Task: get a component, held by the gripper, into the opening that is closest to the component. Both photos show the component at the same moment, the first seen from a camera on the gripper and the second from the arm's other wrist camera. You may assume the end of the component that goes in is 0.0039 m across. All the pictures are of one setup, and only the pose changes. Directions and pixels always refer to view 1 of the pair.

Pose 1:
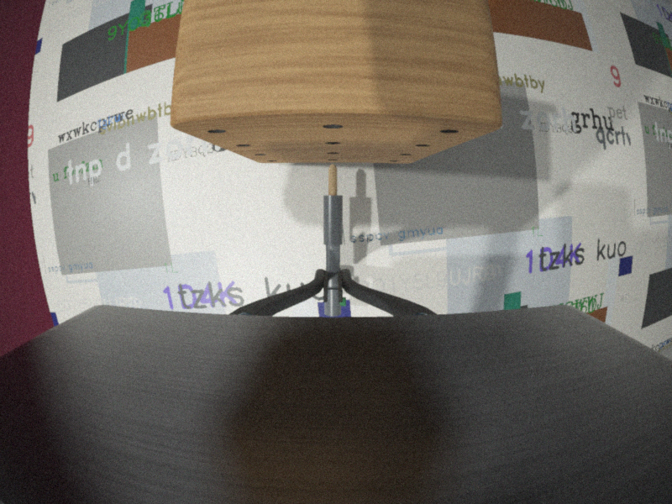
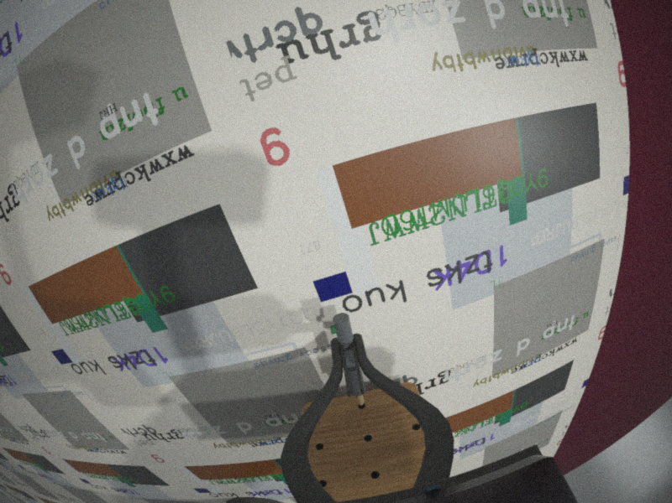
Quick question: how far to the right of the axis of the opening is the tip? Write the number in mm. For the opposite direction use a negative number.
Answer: 0.0
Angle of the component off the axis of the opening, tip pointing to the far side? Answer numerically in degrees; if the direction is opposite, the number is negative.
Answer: 0
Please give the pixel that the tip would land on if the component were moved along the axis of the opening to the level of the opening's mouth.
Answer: [332, 160]

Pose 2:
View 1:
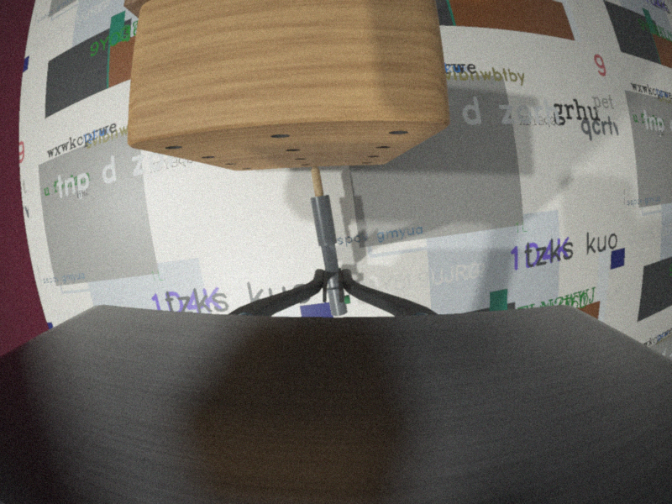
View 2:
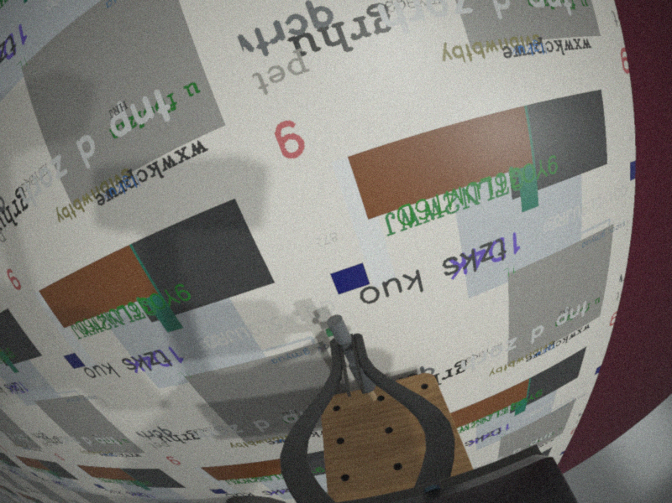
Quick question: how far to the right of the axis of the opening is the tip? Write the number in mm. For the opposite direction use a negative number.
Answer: 3.8
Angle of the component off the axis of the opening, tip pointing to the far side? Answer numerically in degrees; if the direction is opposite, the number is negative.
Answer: 1
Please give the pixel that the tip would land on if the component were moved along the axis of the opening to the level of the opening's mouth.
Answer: [314, 164]

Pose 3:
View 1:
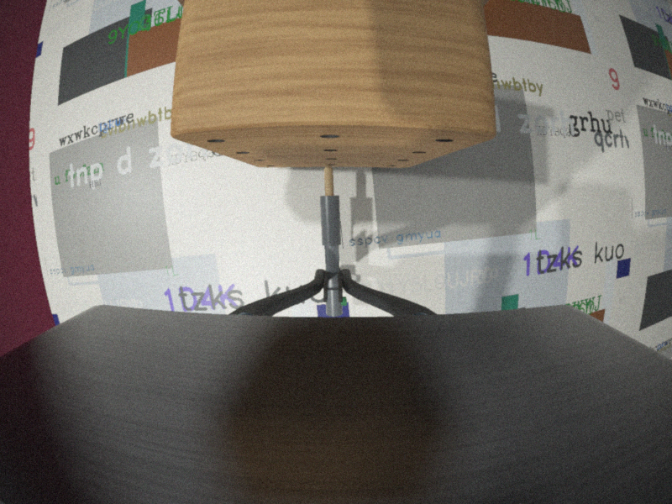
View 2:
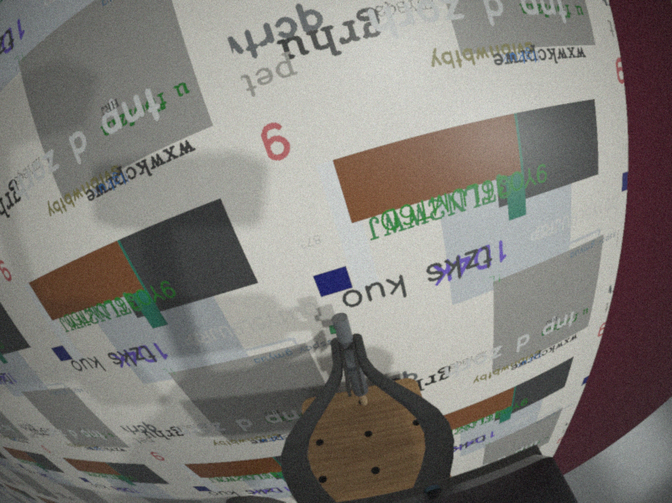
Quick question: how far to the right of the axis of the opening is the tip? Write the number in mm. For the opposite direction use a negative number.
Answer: -1.4
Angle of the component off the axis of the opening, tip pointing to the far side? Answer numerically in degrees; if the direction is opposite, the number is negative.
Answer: -1
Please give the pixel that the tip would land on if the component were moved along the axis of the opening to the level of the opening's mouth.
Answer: [328, 164]

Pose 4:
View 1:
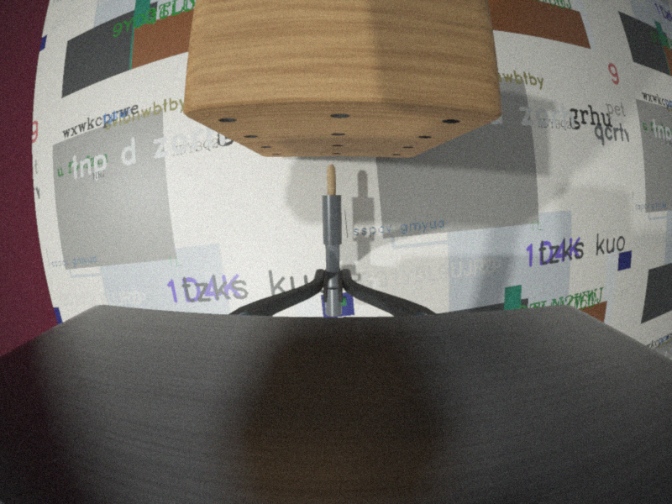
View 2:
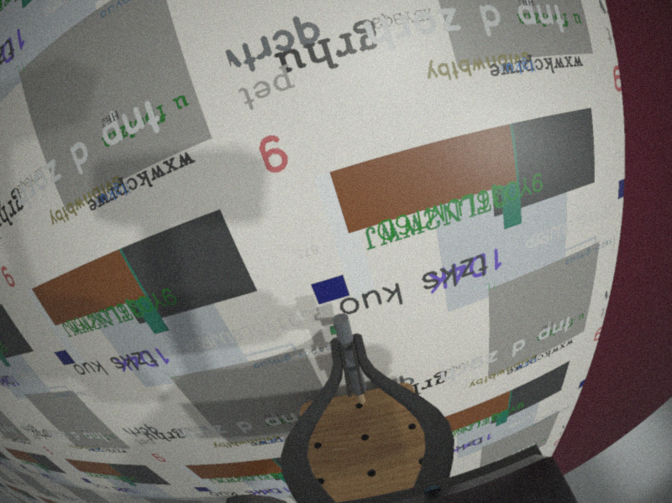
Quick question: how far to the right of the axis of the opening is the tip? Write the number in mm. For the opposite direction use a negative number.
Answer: -2.4
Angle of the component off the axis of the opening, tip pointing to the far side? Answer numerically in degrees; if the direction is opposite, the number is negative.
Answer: 1
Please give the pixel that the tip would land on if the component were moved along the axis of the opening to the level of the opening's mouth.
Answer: [331, 153]

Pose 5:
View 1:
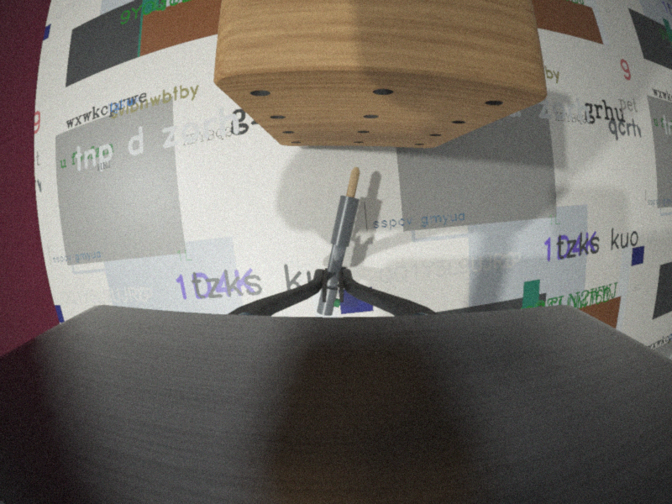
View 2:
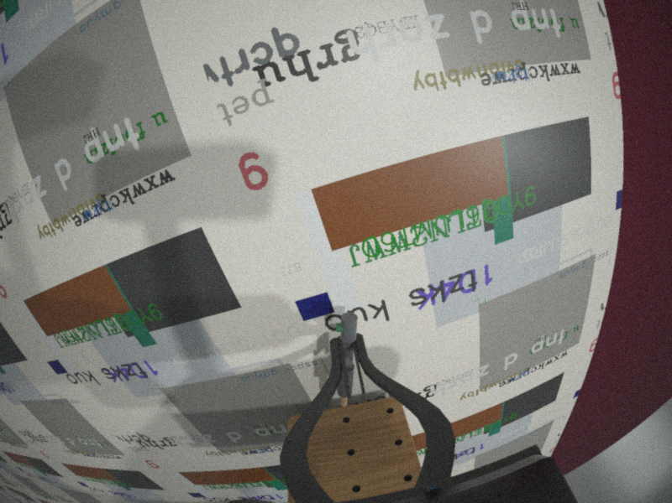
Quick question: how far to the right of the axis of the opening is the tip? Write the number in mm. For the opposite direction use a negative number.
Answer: -0.7
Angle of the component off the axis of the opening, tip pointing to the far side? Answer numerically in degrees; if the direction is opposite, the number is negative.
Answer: 1
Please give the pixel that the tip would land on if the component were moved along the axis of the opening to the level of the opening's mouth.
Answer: [356, 143]
